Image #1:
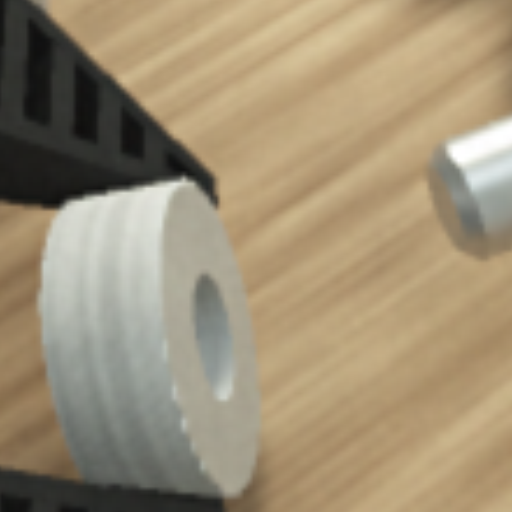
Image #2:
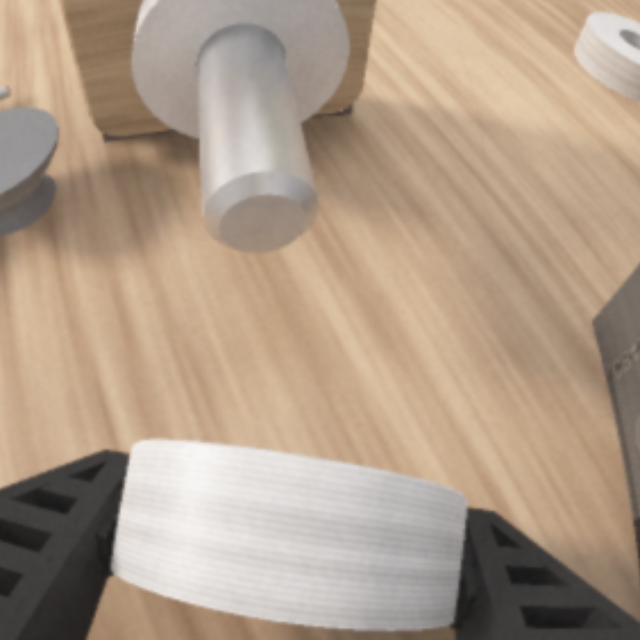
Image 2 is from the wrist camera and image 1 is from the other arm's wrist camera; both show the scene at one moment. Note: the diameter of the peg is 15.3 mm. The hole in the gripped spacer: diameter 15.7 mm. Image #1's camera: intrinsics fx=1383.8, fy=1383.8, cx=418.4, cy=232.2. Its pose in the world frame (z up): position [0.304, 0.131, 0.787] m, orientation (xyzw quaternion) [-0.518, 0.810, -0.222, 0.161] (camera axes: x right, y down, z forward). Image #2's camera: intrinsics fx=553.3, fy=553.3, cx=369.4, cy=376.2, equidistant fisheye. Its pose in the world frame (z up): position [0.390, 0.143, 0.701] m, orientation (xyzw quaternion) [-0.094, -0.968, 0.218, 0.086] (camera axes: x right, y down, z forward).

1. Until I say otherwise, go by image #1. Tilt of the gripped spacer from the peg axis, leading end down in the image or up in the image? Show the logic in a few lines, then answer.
Leading end at (214, 336)
10 mm back along its center line: (135, 350)
If it were straight, that would be at (136, 367)
The difference has a component of 16.6 px up in the image
At about 8.28 px/mm, that's 16.6 / 8.28 = 2.0 mm
Its back end leans asin(2.0 / 10) = 12° that way, so its leading end points down in the image
So: down
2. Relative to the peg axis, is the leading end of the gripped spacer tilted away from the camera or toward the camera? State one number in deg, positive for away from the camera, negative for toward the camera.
-18
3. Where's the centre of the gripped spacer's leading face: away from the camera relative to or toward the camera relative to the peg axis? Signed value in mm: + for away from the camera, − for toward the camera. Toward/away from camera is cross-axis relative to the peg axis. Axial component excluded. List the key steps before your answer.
Image #1: leading end at (214, 336), peg at (445, 208)
Image #2: leading end at (299, 479), peg at (262, 225)
Let g be the gap along the axis, d the offset away from image #1's camera, and s the offset downward in image #1
s ≈ 4.0 mm
In image #1 it looks 31.6 mm out along the axis: 0.98 g + 0.22 d = 31.6
In image #2 it looks -0.8 mm across the axis (right is positive): -0.56 d + 0.83 s = -0.8
Solving: g = 30.6 mm, d = 7.4 mm
So: 7.4
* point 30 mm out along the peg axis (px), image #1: (210, 301)
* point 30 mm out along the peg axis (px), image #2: (300, 449)
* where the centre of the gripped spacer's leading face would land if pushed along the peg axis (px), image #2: (263, 265)
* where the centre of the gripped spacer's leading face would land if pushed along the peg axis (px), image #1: (445, 243)
